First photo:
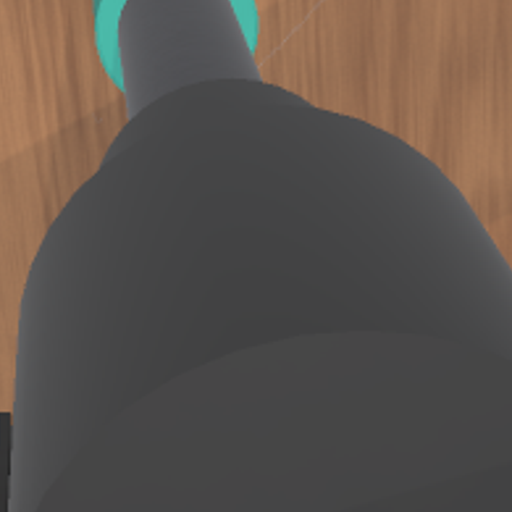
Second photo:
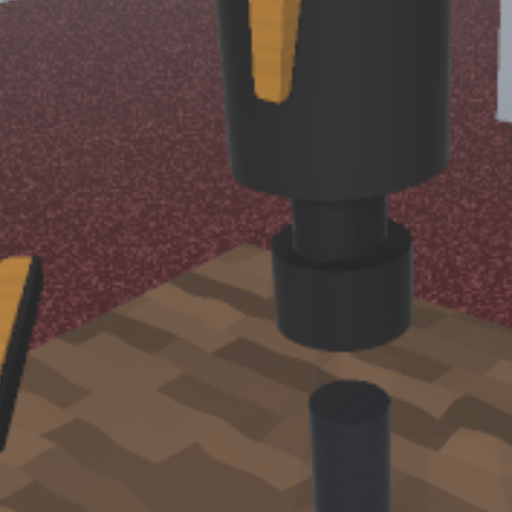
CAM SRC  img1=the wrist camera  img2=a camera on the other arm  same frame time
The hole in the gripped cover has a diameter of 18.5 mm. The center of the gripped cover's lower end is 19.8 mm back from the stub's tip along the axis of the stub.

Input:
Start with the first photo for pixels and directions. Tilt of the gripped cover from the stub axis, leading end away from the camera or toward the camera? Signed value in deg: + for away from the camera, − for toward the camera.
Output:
0
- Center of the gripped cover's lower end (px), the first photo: (225, 211)
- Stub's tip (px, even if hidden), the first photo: (210, 158)
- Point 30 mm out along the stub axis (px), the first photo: (234, 251)
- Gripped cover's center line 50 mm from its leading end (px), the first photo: (281, 426)
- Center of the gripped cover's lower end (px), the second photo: (343, 318)
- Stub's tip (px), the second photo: (349, 401)
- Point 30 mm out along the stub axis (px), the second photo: (344, 272)
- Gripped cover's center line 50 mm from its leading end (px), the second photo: (335, 73)
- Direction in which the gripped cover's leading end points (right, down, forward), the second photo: [0.08, 0.89, 0.44]
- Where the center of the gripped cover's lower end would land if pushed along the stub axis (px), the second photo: (346, 401)
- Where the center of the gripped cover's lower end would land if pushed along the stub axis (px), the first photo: (210, 153)

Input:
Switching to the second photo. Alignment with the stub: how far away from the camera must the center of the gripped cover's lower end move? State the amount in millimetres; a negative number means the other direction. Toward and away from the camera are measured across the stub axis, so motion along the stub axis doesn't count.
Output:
0

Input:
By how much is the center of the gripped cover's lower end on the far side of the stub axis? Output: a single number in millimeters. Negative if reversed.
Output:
0
